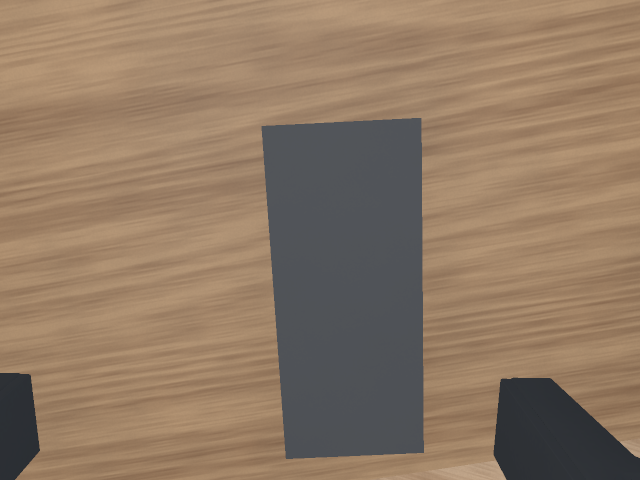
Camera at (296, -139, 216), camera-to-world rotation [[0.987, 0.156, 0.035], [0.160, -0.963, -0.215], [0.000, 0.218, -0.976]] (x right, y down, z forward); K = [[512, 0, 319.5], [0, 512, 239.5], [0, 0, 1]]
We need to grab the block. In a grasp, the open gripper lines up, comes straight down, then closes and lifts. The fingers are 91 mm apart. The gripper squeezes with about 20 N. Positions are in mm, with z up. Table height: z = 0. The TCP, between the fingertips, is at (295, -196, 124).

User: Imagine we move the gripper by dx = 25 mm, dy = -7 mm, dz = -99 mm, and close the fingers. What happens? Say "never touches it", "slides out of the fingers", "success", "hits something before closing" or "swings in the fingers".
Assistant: success

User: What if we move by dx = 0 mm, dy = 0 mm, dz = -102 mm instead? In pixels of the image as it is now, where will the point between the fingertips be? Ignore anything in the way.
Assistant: (293, 271)

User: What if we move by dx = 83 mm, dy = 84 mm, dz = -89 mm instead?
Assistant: (572, 82)

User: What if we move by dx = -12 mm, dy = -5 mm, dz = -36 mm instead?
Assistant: (233, 349)
